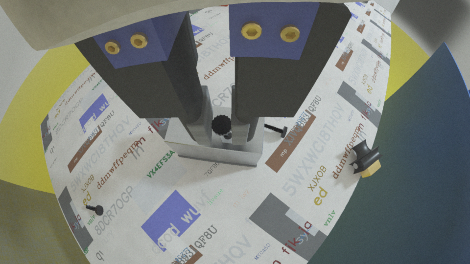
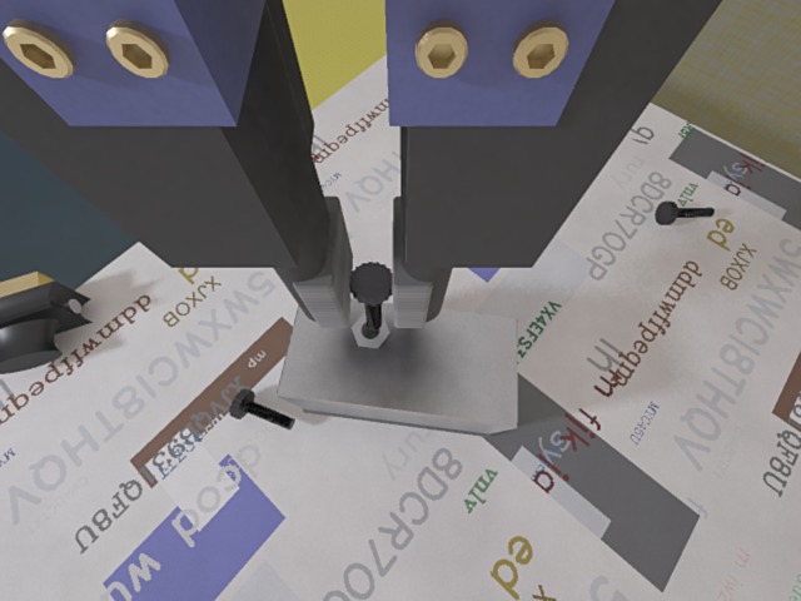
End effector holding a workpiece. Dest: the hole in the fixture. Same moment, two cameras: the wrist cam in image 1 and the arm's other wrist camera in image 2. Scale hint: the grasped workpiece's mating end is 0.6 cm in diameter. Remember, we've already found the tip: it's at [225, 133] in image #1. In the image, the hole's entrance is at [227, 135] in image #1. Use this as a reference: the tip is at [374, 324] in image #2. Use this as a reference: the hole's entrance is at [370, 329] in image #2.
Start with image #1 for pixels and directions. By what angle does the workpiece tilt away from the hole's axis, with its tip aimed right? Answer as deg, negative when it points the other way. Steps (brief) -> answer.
Tip at [225, 133]
20 mm back along its center line: [223, 127]
If it were straight, that would be at [224, 123]
The difference has a component of 1.5 px left
At about 1.37 px/mm, that's 1.5 / 1.37 = 1.1 mm
Its upper end leans asin(1.1 / 20) = 3° that way, so its tip points right
Final answer: 3
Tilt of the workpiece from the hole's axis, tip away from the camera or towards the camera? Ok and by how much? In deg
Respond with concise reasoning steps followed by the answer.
Tip at [225, 133]
20 mm back along its center line: [223, 127]
If it were straight, that would be at [224, 123]
The difference has a component of 4.0 px towards the camera
At about 1.25 px/mm, that's 4.0 / 1.25 = 3.2 mm
Its upper end leans asin(3.2 / 20) = 9° that way, so its tip points away from the camera
Final answer: Away, 9°
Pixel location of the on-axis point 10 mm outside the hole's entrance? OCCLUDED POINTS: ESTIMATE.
[227, 131]
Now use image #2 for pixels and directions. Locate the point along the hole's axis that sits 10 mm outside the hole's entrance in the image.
[368, 321]
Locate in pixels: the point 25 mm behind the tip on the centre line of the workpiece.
[372, 287]
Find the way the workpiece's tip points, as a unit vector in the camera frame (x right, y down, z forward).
[-0.03, 0.53, 0.85]
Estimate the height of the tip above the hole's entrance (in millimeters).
5.4 mm
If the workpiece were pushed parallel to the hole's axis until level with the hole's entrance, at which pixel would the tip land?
[375, 328]
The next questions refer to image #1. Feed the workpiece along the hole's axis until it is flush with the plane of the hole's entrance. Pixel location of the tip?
[225, 136]
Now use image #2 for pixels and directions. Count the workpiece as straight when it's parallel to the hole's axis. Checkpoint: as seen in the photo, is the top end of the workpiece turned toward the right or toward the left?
right
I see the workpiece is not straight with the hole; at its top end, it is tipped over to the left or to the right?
It is tipped to the right.
